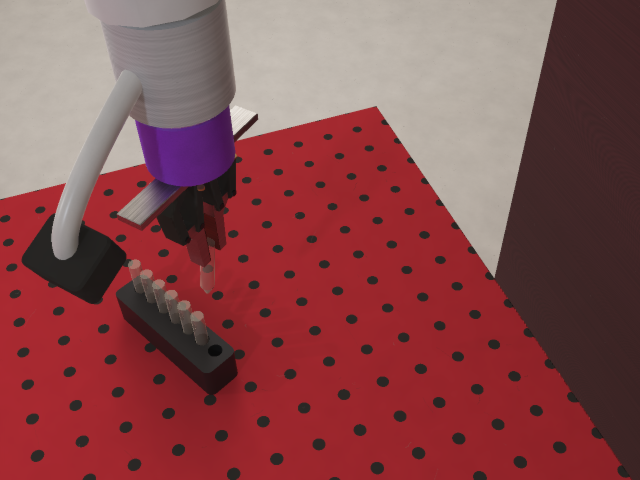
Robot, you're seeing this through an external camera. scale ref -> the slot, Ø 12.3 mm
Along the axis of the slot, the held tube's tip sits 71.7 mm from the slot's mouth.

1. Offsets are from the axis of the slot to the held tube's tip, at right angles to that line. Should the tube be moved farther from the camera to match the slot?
No
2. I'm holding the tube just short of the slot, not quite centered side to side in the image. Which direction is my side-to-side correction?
Leftward.
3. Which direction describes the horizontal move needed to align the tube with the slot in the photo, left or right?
Left
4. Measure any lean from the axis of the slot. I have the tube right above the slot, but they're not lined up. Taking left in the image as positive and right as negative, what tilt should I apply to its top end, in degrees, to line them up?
7°
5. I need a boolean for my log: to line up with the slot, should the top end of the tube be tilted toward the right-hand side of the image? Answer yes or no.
no
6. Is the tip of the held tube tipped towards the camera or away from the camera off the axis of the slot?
Away
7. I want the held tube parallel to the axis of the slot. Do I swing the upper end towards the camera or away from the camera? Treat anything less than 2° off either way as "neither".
Away
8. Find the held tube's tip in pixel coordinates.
(207, 292)
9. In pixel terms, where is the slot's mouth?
(215, 350)
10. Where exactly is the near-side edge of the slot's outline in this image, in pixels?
(216, 356)
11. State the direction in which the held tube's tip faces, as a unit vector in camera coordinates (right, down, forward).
[-0.11, 0.64, 0.76]
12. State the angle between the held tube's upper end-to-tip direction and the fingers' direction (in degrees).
8
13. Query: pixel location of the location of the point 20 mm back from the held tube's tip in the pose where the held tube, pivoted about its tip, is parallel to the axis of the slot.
(204, 275)
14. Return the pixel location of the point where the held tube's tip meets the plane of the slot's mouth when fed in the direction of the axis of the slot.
(218, 345)
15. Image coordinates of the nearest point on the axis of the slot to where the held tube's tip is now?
(204, 297)
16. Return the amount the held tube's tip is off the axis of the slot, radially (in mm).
5.3
